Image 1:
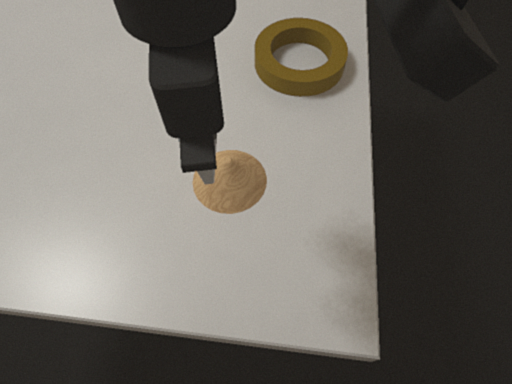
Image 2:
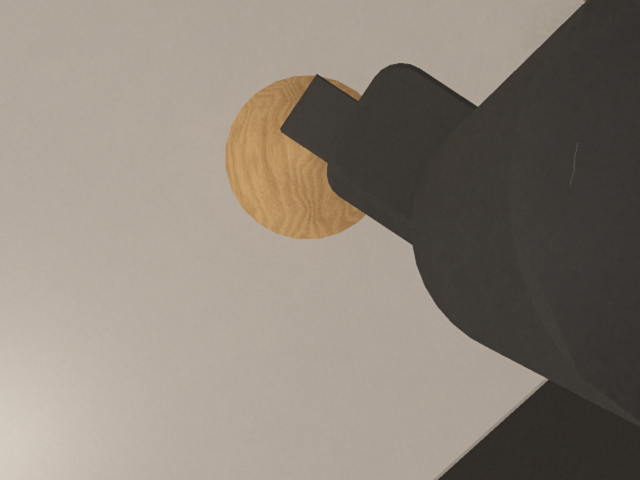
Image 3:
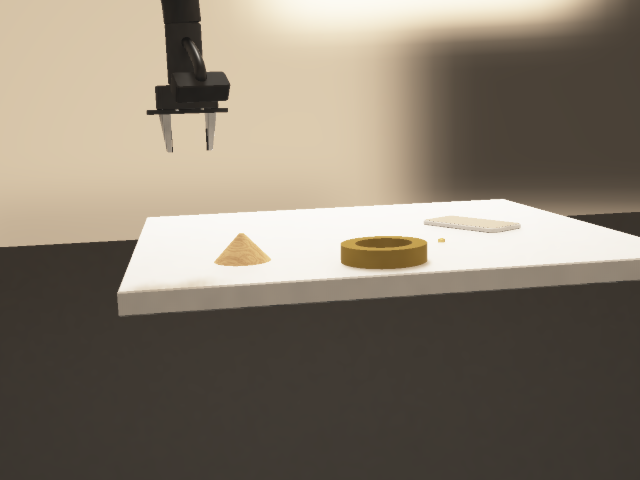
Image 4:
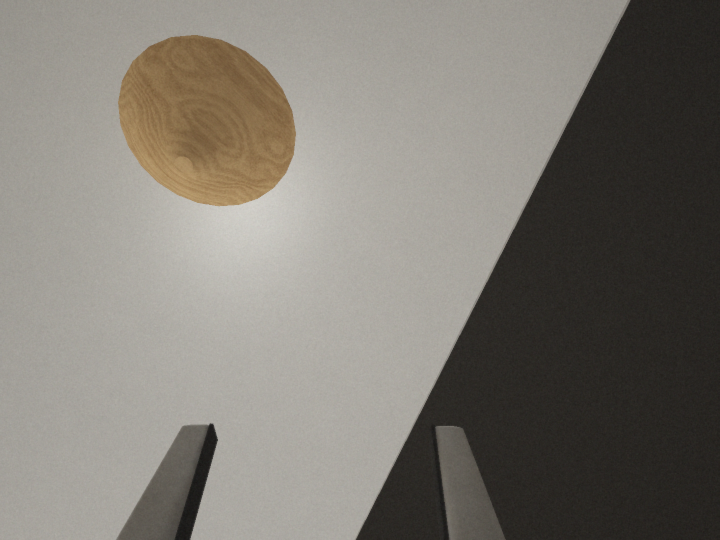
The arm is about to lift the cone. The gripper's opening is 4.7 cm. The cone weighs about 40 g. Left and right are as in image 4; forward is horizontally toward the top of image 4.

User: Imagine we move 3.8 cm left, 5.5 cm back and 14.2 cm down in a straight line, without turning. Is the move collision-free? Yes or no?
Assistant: Yes
